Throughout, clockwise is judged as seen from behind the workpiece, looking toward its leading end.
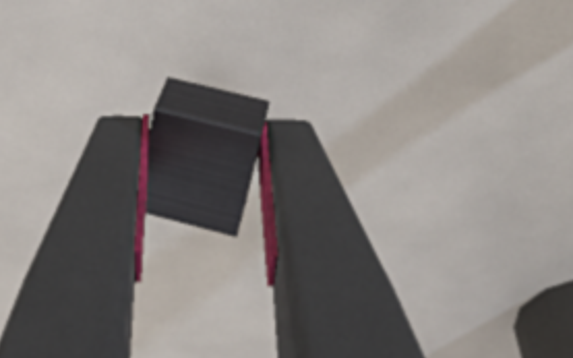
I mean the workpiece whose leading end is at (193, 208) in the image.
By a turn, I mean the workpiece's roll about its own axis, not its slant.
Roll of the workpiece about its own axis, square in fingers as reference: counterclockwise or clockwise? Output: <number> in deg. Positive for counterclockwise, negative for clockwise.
-12.9
